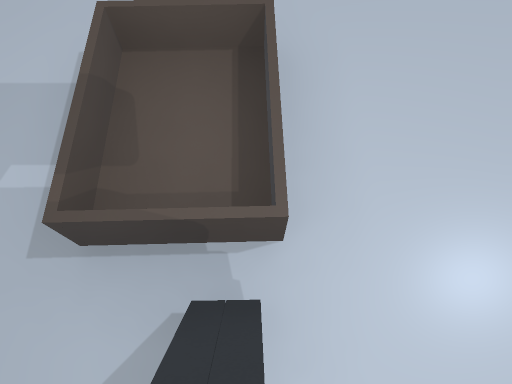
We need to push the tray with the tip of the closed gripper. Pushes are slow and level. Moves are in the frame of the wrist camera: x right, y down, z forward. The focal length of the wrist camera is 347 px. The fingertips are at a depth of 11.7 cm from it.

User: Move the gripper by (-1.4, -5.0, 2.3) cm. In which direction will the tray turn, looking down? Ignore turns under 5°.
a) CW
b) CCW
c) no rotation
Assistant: c
